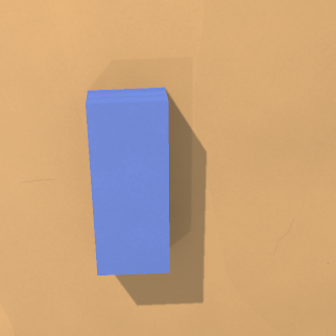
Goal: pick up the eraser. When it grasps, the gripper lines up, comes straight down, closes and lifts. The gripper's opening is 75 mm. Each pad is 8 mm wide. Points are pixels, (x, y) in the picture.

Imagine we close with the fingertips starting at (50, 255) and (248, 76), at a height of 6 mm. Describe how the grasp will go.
It's held firmly, and lifts cleanly.
